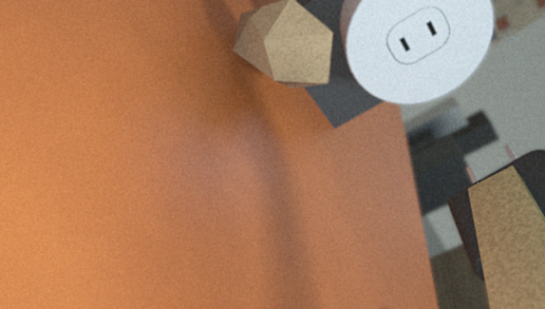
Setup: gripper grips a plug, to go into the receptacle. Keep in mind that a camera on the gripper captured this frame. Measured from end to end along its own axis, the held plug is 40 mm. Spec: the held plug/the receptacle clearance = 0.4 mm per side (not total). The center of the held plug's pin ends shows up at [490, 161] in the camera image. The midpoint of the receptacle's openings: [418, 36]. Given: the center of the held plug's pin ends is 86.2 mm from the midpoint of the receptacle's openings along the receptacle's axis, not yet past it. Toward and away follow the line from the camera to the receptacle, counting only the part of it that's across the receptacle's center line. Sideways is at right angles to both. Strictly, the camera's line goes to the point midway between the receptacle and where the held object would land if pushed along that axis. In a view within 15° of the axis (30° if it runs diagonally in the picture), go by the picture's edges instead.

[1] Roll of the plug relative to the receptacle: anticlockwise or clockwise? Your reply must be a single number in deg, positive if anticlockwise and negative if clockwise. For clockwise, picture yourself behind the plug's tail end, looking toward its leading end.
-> 7
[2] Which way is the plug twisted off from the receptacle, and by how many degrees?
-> Counterclockwise, 7°
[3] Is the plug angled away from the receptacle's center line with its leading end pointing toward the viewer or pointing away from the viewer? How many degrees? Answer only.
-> Toward, 2°
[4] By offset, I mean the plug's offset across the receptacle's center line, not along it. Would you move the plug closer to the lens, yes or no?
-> Yes
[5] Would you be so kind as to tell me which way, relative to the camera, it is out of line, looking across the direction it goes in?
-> Away from the camera
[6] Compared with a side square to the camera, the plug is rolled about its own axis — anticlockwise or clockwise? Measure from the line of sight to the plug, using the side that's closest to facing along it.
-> Anticlockwise
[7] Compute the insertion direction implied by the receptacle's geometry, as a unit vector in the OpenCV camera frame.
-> [-0.07, -0.67, 0.74]
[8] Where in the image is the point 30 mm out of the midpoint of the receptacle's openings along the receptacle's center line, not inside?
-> [435, 70]
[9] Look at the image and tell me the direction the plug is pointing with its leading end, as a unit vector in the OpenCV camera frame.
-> [-0.07, -0.70, 0.71]
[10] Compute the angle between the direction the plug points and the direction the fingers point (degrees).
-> 4°
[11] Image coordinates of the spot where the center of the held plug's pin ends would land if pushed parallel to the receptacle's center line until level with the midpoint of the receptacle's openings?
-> [425, 40]
